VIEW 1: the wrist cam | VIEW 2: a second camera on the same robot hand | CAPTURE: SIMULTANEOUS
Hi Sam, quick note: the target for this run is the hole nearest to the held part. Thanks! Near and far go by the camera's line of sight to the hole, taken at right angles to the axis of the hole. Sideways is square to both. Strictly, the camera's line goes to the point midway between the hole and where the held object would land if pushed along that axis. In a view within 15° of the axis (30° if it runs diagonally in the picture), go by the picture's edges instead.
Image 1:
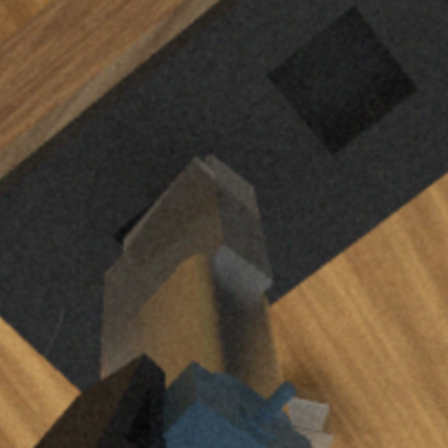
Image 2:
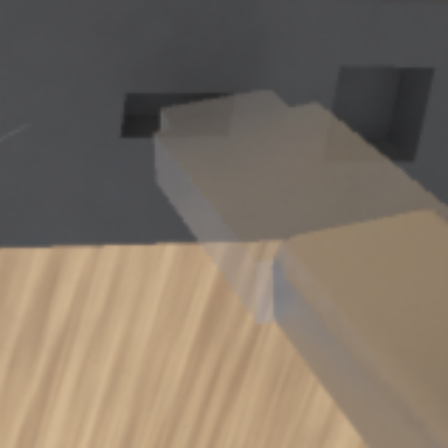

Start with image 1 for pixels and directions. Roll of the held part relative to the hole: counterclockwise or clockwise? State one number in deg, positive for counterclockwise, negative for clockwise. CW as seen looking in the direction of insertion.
10.7
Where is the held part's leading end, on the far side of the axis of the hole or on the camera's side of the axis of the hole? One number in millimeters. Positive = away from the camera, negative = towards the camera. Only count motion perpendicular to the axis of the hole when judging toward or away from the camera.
-3.9
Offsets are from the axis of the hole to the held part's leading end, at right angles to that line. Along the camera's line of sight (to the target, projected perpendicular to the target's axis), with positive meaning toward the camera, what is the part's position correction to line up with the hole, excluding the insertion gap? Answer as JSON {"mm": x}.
{"mm": -3.9}
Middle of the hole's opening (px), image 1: x=170, y=217
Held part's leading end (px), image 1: x=176, y=209
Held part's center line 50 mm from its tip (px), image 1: x=188, y=363
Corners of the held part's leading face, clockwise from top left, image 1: x=194, y=157, x=227, y=183, x=159, y=260, x=126, y=236
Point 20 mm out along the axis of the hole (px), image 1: x=173, y=268
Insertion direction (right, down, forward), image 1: [-0.14, -0.46, 0.88]
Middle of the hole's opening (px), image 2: x=178, y=115
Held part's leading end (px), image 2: x=214, y=118
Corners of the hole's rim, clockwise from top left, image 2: x=125, y=93, x=235, y=93, x=228, y=137, x=120, y=137
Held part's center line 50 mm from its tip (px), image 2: x=403, y=316
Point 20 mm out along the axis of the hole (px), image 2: x=230, y=174
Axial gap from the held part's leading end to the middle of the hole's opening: 6.2 mm
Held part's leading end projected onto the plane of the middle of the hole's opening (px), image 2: x=198, y=102
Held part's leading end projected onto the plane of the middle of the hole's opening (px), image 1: x=175, y=195
